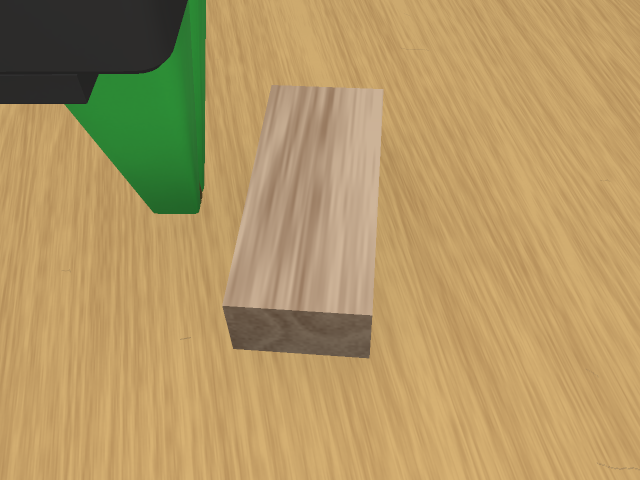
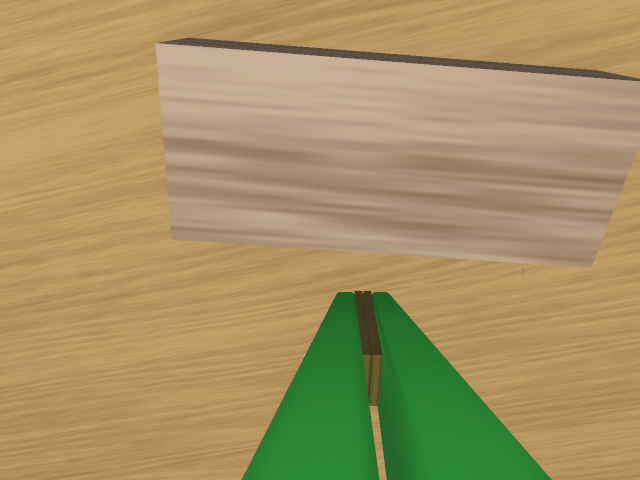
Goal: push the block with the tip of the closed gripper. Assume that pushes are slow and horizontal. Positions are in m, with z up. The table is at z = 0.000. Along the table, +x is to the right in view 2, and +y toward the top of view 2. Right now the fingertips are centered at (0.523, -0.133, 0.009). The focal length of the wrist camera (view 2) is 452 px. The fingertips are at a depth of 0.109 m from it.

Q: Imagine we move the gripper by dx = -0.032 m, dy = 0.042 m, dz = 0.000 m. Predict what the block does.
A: It slides, and turns clockwise by about 30° (seen from above).
